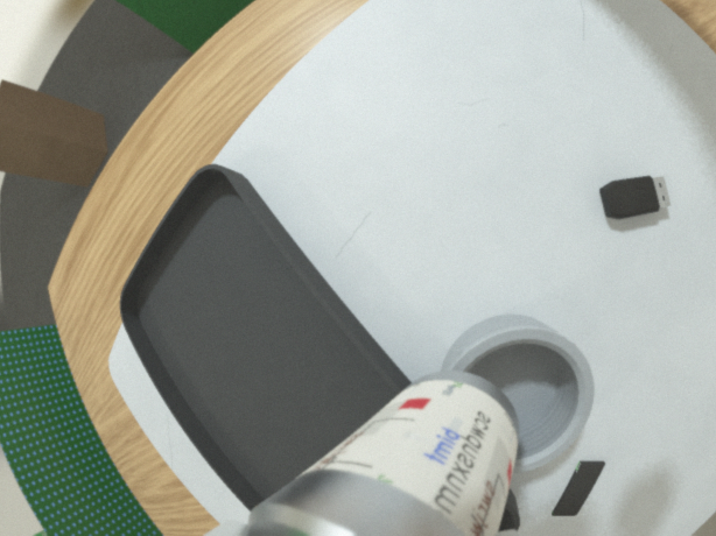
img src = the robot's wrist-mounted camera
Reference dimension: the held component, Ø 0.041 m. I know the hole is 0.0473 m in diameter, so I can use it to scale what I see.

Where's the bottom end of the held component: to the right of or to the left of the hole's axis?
left
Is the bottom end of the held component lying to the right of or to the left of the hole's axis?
left
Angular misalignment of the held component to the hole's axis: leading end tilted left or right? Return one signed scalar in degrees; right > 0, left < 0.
15.2
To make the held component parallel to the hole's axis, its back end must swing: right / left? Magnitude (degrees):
right, 15.2°
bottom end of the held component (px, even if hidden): x=455, y=427
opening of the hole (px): x=519, y=409
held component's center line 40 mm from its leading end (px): x=403, y=510
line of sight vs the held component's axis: 33.3°
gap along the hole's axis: 10.9 mm
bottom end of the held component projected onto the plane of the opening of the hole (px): x=455, y=412
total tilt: 15.4°
